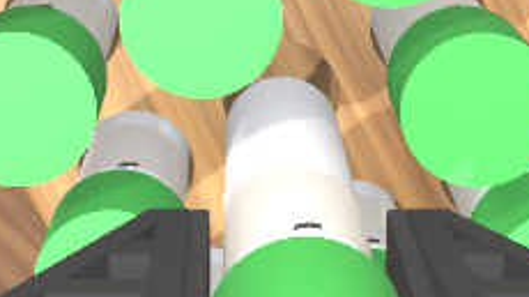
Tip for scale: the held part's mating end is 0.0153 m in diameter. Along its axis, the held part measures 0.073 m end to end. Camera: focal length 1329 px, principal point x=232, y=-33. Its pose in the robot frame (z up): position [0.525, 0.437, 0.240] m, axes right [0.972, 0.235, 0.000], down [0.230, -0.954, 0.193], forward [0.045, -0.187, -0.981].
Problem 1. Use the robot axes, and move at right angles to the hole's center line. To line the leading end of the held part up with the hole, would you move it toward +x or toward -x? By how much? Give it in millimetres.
0.2 mm +x
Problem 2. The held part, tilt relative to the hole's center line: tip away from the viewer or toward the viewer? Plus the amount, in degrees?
0 degrees
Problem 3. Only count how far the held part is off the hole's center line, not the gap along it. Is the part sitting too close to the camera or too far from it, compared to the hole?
Too far
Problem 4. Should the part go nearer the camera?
Yes
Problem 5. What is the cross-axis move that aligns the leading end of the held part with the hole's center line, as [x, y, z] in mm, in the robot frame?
[0.2, 0.8, 0.0]
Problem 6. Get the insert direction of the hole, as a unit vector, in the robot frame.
[0.00, 0.00, -1.00]
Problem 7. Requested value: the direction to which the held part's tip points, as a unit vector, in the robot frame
[0.00, 0.00, -1.00]
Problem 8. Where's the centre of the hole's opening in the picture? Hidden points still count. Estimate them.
x=281, y=97
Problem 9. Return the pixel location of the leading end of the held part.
x=281, y=128
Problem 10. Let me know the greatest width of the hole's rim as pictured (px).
117
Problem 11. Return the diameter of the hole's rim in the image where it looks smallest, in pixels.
111
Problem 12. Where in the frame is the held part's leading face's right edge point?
x=331, y=122
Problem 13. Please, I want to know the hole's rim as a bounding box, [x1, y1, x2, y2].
[222, 40, 339, 152]
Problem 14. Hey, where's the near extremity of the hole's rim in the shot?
x=274, y=40
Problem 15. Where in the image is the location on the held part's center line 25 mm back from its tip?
x=289, y=194
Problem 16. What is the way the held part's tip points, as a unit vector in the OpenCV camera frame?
[0.00, -0.19, 0.98]
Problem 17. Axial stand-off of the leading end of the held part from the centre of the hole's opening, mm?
12.5 mm
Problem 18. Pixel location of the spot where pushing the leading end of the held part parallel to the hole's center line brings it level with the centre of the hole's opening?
x=278, y=102
